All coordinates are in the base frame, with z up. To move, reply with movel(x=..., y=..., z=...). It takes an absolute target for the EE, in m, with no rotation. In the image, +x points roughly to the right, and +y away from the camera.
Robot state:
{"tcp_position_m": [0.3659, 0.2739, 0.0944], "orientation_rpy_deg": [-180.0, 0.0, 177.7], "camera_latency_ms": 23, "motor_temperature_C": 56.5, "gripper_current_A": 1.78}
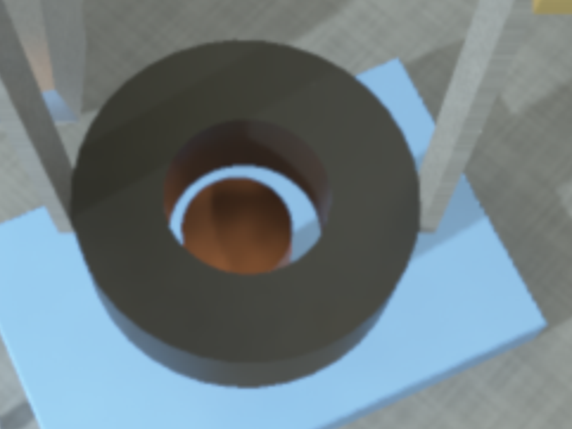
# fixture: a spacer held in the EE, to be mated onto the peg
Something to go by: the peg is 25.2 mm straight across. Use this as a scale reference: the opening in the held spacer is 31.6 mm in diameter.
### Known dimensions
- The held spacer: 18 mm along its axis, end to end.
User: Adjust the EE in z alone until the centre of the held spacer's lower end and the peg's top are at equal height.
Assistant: movel(x=0.3659, y=0.2739, z=0.0825)
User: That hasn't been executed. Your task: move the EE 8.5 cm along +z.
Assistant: movel(x=0.3659, y=0.2739, z=0.1794)
